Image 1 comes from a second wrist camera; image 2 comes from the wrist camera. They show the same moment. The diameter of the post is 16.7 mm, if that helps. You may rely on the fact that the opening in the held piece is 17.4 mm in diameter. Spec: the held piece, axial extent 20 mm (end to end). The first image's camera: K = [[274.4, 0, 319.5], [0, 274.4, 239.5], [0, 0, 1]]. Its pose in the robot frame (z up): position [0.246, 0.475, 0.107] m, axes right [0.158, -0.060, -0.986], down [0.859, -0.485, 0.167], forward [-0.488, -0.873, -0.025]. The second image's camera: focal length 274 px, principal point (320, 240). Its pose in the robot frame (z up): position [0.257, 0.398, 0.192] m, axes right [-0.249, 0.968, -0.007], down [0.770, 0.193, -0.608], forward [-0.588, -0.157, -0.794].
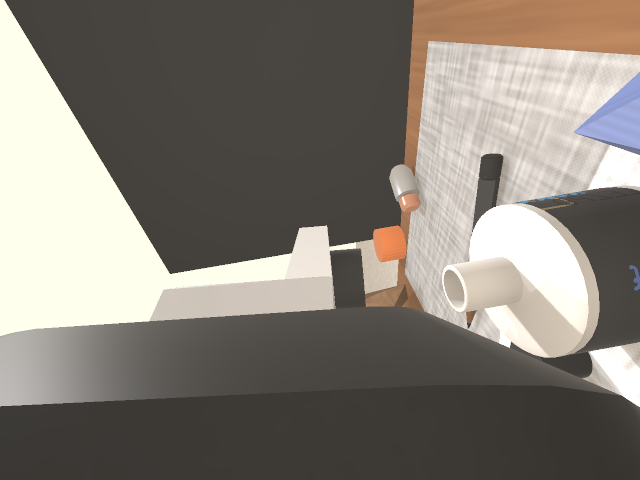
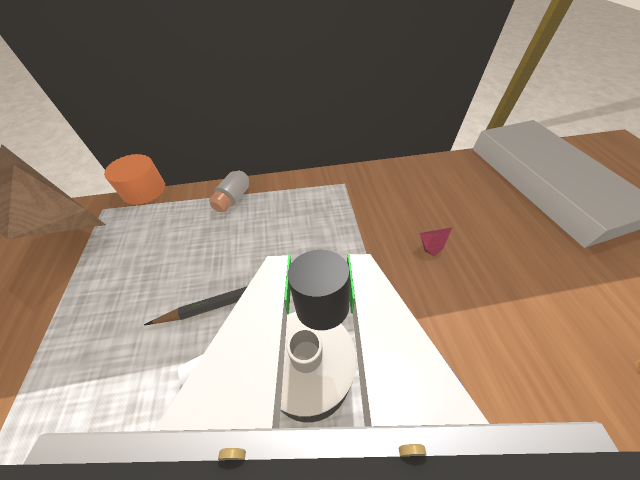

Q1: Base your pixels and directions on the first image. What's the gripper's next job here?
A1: Swing the held piece's rear end 6.7 deg toward the bottom of the picture and 8.8 deg toward the viewer, pivoting on its leading end. Shift the held piece 8.7 mm toward the bottom of the picture and 4.5 mm away from the viewer. Then push it straight on.
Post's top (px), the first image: (453, 288)
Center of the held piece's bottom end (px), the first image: (363, 278)
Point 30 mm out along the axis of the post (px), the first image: (369, 303)
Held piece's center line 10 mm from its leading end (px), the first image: (334, 280)
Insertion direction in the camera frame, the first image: [0.99, -0.17, 0.02]
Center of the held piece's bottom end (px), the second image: (322, 306)
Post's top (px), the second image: (304, 344)
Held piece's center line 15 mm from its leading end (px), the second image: (319, 281)
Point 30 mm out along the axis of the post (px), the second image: (300, 320)
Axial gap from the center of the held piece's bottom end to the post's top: 31.1 mm
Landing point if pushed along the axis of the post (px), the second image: (322, 333)
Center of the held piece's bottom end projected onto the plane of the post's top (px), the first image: (452, 262)

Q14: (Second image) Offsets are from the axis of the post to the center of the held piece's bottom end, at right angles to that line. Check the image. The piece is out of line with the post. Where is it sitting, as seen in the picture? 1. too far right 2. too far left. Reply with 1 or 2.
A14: 1

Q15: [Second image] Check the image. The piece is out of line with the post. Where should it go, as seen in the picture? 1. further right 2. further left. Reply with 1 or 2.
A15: 2
